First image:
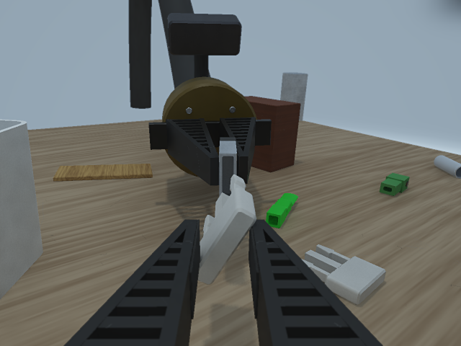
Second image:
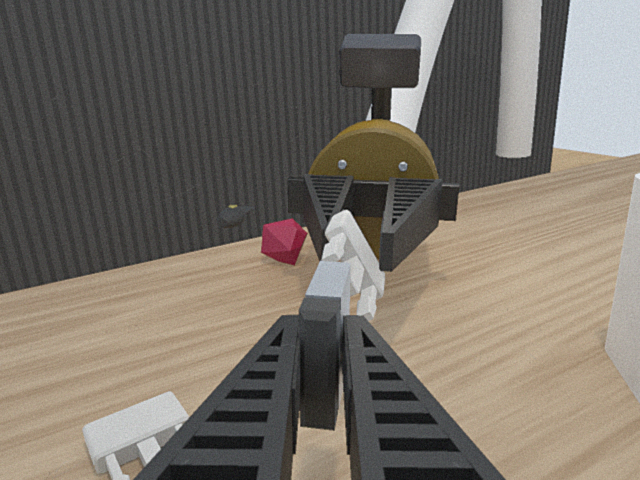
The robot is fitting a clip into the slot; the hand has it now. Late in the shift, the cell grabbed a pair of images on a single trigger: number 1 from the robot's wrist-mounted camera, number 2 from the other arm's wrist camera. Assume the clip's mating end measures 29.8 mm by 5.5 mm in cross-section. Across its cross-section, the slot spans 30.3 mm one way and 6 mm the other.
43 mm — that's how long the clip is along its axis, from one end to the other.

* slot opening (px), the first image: [227, 184]
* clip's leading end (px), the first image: [224, 199]
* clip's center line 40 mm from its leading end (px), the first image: [223, 245]
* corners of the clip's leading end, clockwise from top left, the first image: [233, 173], [243, 179], [214, 224], [204, 219]
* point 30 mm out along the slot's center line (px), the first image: [228, 209]
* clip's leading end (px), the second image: [347, 289]
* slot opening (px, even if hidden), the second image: [334, 312]
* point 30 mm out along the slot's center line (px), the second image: [345, 274]
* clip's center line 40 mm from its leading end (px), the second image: [358, 249]
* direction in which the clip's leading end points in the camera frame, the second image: [-0.16, 0.32, -0.93]
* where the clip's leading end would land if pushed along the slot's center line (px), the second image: [341, 314]
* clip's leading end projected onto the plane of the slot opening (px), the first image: [224, 184]
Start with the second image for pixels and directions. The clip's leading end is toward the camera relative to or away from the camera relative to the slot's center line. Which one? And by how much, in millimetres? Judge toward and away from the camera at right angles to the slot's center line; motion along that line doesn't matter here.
away, 0.1 mm
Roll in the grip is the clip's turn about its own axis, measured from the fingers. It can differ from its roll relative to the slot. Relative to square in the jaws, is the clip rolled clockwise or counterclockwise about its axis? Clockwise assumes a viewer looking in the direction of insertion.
clockwise
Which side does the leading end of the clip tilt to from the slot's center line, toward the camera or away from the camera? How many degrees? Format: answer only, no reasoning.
0 deg
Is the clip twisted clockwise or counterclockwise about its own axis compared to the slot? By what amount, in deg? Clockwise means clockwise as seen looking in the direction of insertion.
clockwise, 30 deg
